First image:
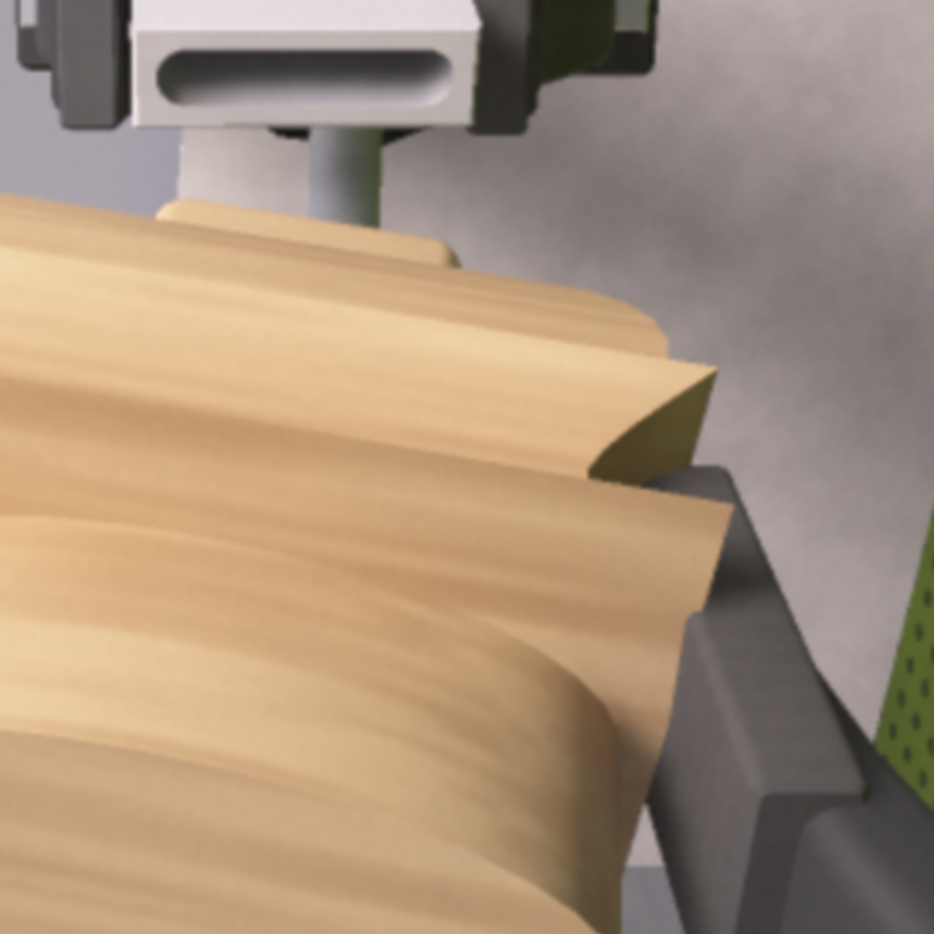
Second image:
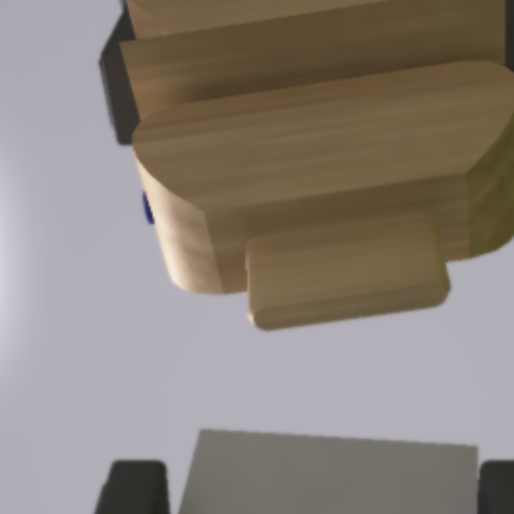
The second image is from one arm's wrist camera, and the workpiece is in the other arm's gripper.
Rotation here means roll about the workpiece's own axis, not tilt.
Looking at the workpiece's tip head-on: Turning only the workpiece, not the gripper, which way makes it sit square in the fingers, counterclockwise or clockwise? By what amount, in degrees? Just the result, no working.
Clockwise, 6°

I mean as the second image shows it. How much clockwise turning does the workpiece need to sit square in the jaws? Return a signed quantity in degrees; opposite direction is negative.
6

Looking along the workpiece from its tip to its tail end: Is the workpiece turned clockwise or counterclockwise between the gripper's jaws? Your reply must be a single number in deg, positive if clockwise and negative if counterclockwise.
-6
